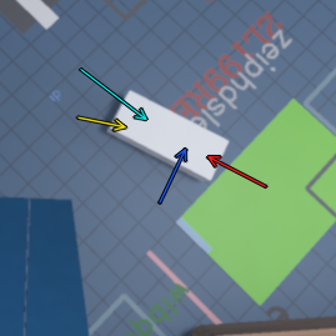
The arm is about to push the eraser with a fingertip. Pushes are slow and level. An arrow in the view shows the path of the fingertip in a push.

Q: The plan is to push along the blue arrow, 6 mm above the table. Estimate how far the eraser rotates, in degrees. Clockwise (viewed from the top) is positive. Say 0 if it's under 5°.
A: -31
